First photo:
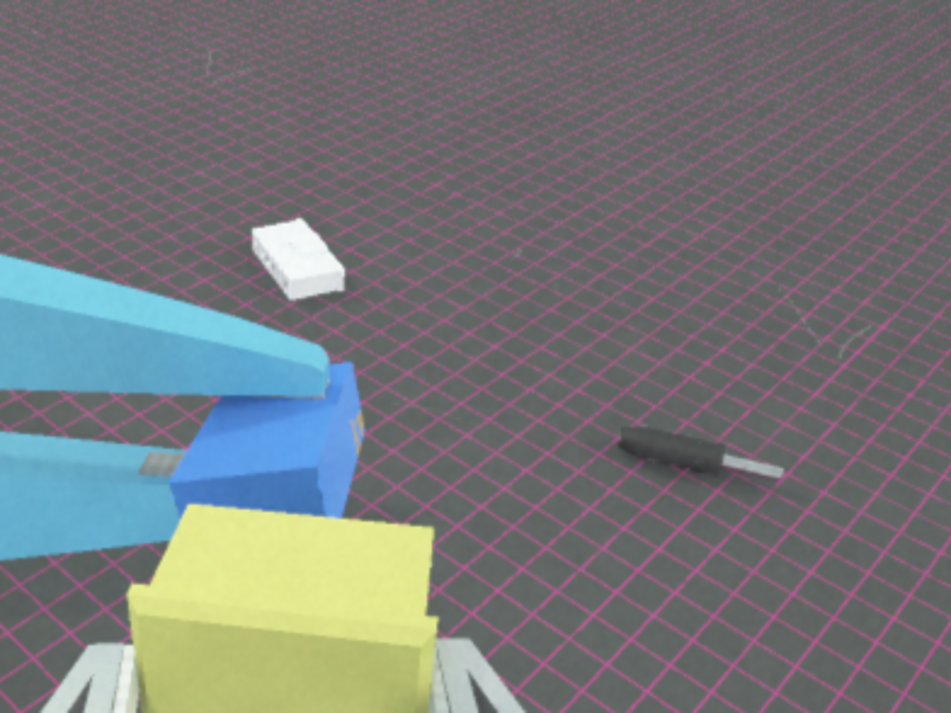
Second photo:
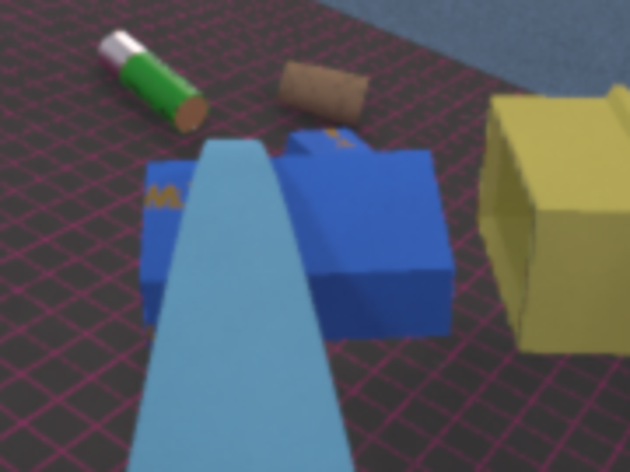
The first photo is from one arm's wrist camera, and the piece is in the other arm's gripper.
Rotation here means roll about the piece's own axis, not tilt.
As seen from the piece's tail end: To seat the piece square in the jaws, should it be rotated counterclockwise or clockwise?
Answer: Counterclockwise

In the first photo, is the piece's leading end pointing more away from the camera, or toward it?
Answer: Toward
